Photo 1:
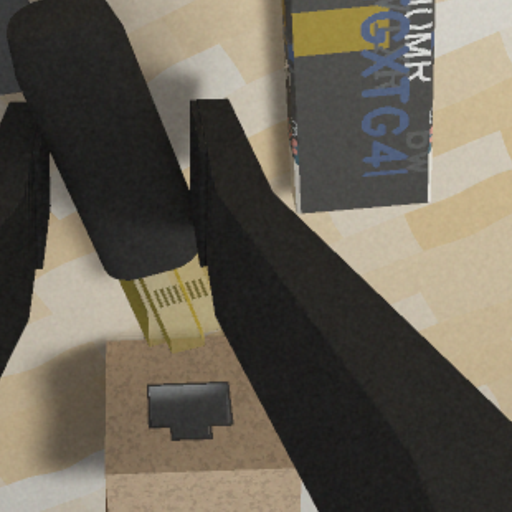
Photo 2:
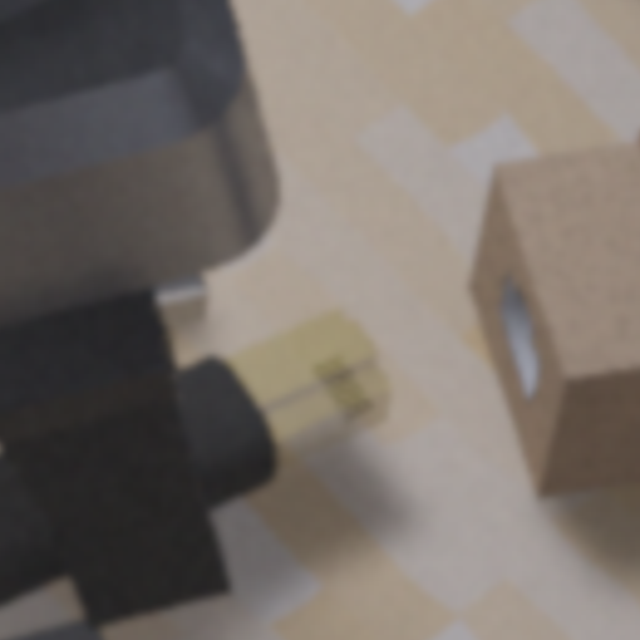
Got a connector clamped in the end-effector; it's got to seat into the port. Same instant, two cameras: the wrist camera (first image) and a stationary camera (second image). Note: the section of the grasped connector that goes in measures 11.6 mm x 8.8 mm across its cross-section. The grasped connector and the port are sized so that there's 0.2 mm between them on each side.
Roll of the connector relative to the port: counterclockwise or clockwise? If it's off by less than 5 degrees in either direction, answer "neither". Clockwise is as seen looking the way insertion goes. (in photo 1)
neither
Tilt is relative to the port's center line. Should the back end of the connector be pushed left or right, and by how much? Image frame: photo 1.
Right, 16°
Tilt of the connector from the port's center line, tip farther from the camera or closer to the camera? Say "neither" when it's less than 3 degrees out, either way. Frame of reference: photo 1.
neither
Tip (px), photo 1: (186, 320)
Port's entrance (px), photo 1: (189, 404)
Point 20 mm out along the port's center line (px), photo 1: (186, 309)
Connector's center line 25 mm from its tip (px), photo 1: (131, 193)
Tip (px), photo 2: (364, 363)
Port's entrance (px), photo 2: (519, 337)
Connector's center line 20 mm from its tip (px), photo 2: (204, 435)
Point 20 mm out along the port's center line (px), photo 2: (342, 365)
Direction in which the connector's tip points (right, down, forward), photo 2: [0.87, -0.37, 0.32]
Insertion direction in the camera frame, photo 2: [0.97, -0.14, 0.18]
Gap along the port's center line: 17.5 mm
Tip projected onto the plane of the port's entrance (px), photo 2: (519, 338)
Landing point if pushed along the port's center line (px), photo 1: (189, 403)
